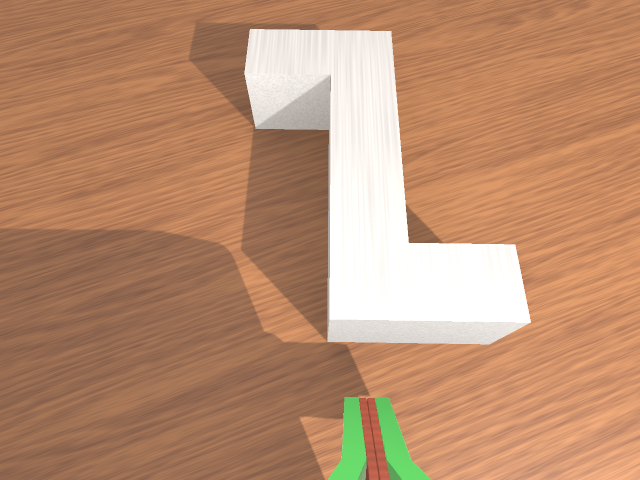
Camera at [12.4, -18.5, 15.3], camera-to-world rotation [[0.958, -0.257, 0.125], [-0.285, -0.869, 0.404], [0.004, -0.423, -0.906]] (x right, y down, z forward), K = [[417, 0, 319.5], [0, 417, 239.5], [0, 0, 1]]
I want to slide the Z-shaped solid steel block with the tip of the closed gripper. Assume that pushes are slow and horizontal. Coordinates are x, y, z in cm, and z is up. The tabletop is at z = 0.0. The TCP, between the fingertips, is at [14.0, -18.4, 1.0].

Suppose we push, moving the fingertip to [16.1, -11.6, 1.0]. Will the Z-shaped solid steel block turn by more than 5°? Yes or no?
No
